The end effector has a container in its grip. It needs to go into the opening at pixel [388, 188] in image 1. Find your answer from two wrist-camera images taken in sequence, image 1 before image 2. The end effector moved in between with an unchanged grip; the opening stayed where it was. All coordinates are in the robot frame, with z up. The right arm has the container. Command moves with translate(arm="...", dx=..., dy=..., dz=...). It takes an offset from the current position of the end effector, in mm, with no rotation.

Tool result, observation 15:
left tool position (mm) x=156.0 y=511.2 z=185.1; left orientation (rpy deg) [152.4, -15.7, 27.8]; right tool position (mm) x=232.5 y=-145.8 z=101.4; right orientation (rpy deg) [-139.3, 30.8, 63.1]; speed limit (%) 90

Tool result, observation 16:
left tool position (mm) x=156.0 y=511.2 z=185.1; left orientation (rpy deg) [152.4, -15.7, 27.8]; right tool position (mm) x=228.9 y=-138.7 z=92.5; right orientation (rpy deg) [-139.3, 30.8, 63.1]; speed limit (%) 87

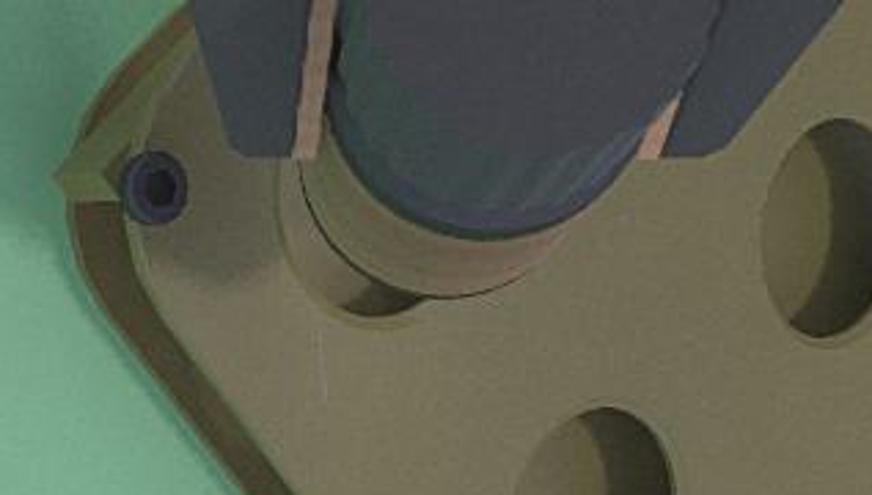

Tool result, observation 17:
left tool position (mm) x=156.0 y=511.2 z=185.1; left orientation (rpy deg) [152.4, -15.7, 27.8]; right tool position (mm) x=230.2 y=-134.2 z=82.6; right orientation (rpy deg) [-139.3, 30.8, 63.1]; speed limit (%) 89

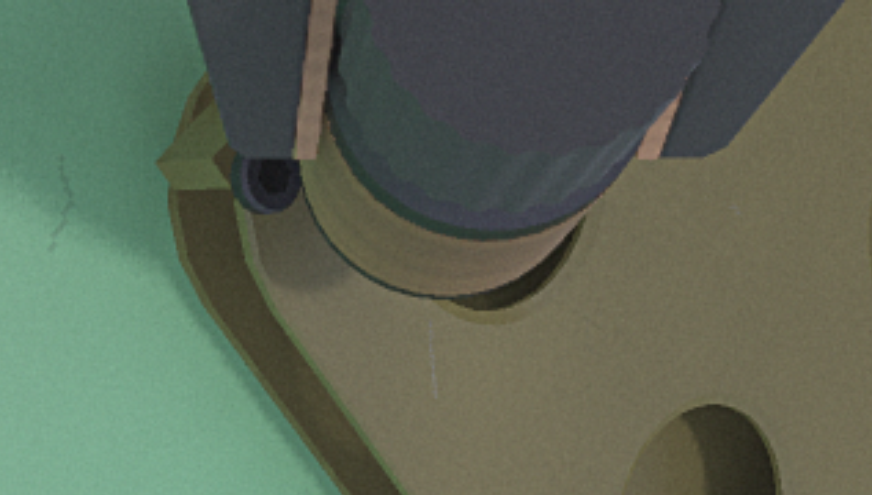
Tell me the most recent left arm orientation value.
[152.4, -15.7, 27.8]
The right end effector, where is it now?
x=230.2 y=-134.2 z=82.6
